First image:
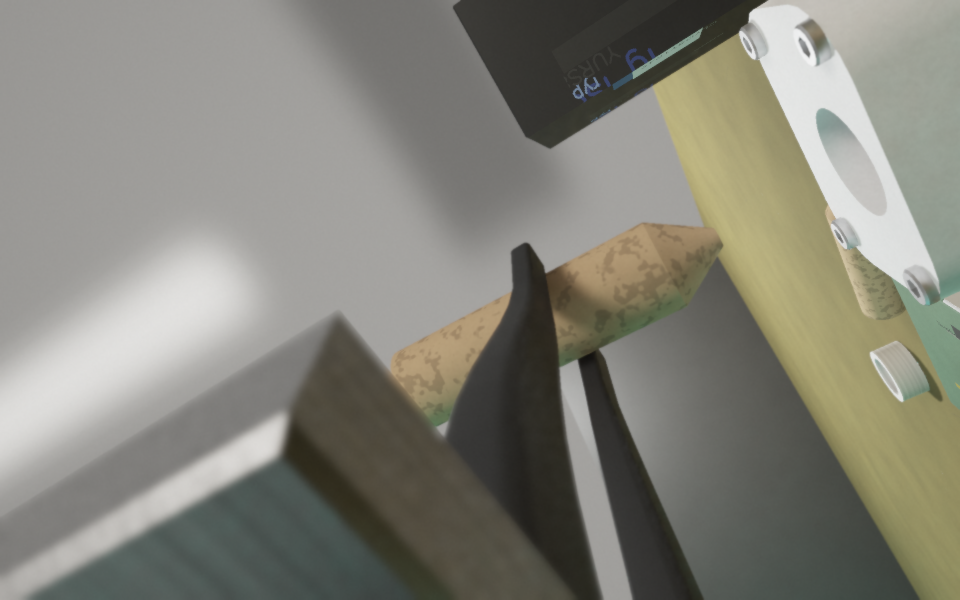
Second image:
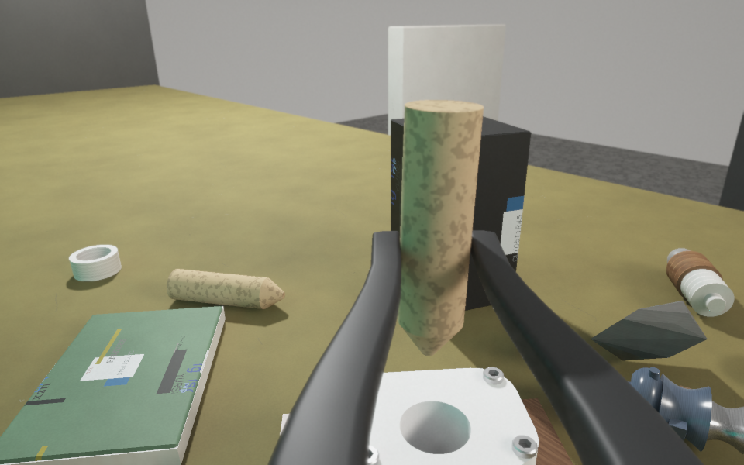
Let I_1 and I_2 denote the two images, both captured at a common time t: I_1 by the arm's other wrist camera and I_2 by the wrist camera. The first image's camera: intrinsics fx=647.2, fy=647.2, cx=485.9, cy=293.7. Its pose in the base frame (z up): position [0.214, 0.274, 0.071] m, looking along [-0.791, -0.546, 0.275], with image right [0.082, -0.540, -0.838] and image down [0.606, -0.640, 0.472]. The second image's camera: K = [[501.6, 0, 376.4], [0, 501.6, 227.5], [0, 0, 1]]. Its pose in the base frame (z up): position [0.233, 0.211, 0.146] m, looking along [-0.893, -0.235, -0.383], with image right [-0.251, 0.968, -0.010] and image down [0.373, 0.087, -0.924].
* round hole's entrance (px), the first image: (849, 162)
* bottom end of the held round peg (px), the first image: (718, 236)
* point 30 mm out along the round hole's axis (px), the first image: (678, 253)
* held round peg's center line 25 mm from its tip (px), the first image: (592, 300)
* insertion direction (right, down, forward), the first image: [0.84, -0.47, -0.28]
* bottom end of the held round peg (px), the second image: (428, 351)
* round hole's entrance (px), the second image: (435, 425)
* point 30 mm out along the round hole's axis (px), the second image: (439, 335)
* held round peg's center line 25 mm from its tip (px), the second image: (433, 268)
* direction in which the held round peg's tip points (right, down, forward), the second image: [-0.01, 0.92, 0.38]
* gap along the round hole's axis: 23 mm
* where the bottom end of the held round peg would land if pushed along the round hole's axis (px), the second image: (425, 417)
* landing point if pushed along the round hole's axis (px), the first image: (846, 169)

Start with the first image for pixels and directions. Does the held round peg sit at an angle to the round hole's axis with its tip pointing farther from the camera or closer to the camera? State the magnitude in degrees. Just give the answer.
1 degree farther

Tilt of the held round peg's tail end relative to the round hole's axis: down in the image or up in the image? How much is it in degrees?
1 degree up

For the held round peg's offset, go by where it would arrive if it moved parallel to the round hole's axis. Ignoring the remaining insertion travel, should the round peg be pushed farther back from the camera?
No.

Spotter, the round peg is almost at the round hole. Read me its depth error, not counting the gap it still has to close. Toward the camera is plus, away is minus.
-4 mm

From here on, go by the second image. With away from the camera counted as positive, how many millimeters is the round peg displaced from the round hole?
3 mm

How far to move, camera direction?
3 mm toward the camera.
